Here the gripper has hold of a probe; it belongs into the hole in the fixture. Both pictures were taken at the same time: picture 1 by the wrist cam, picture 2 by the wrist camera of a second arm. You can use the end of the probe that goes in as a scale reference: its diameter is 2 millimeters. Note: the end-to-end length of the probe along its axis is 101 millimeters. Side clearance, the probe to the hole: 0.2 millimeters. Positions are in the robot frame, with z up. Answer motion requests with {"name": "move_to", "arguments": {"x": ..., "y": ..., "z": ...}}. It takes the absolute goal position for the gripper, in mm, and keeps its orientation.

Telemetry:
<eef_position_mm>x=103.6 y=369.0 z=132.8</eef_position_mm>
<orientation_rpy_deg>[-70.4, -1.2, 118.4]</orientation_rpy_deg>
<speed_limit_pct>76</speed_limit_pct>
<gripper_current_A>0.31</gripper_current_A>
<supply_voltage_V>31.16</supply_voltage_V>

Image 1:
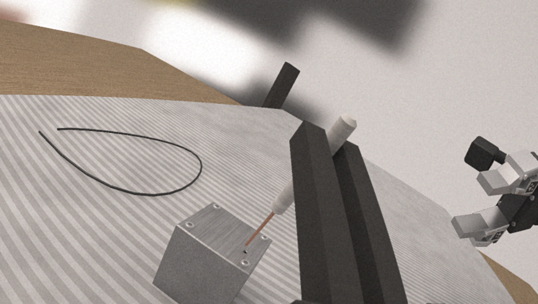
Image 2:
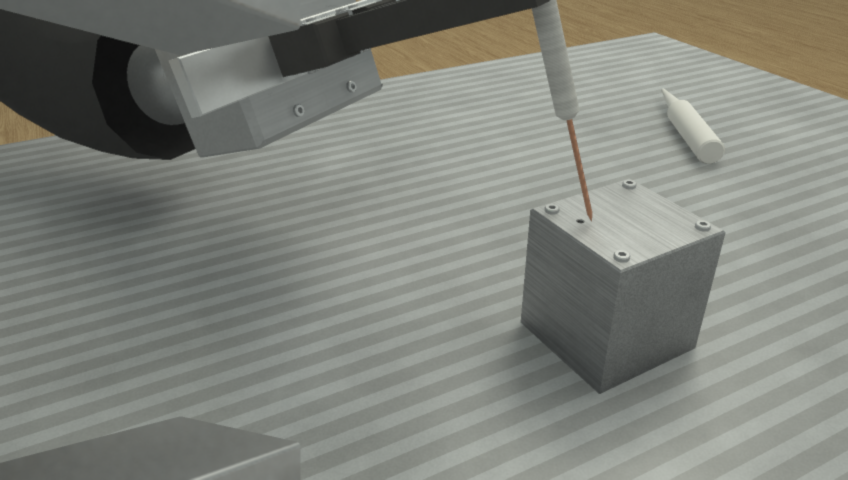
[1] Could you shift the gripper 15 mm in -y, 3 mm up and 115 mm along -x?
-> {"name": "move_to", "arguments": {"x": -11.4, "y": 354.0, "z": 135.8}}
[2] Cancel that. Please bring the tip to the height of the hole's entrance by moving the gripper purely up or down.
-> {"name": "move_to", "arguments": {"x": 103.6, "y": 369.0, "z": 132.0}}
